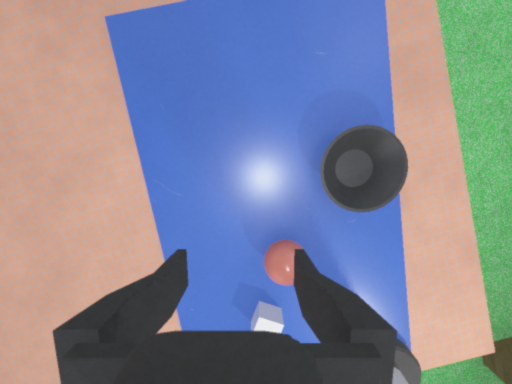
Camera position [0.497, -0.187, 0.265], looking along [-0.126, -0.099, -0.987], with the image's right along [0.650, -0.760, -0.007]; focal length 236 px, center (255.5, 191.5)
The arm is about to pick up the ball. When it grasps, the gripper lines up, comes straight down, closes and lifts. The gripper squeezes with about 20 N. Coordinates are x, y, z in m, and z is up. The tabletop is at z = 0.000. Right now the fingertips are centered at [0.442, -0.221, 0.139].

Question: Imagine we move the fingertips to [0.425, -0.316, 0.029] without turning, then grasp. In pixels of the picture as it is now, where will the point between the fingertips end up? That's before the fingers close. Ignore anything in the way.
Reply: [304, 283]

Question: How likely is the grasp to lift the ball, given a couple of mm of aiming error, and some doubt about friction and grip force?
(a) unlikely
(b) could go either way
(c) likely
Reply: a
